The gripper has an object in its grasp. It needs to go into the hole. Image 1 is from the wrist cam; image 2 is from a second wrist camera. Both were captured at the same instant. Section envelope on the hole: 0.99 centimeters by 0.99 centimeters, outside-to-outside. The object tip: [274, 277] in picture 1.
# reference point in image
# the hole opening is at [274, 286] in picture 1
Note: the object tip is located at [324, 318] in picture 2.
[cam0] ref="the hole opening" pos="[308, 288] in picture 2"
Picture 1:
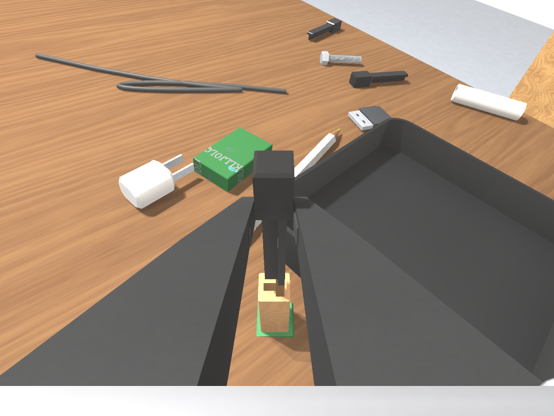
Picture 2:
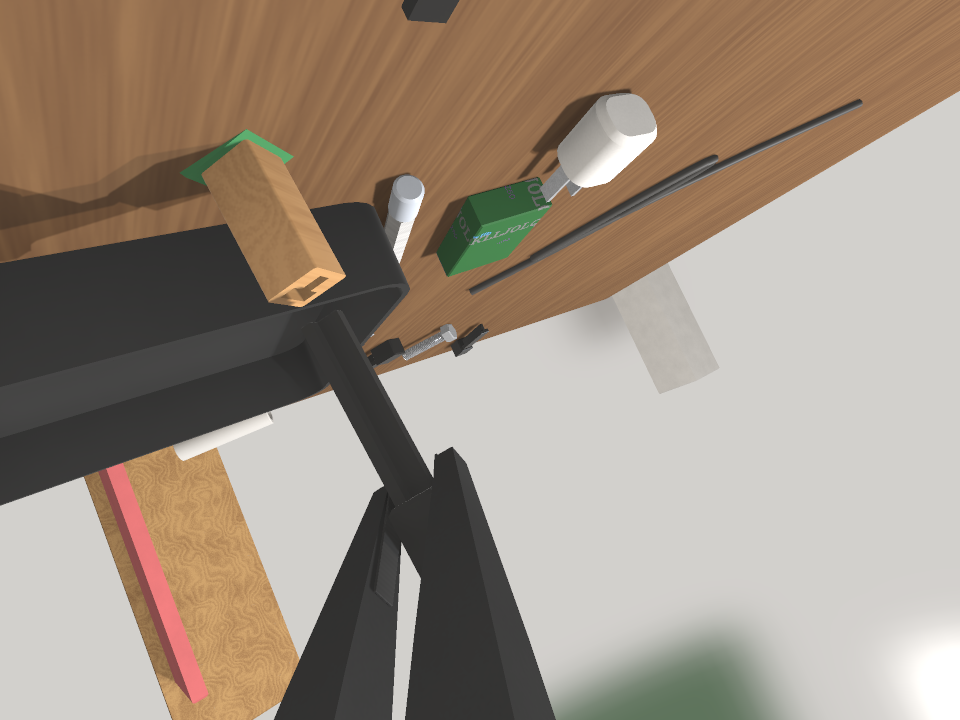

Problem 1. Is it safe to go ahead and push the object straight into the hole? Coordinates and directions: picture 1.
Yes. It's lined up and straight, so guide it straight in.
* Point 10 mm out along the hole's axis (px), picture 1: [274, 275]
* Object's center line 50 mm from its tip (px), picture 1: [274, 200]
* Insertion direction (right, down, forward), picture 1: [0.00, 0.66, 0.75]
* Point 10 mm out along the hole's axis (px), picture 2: [328, 324]
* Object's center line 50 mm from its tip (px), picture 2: [427, 509]
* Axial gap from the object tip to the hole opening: 8 mm
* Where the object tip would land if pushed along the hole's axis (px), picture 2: [308, 289]
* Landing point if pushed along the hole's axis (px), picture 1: [274, 286]
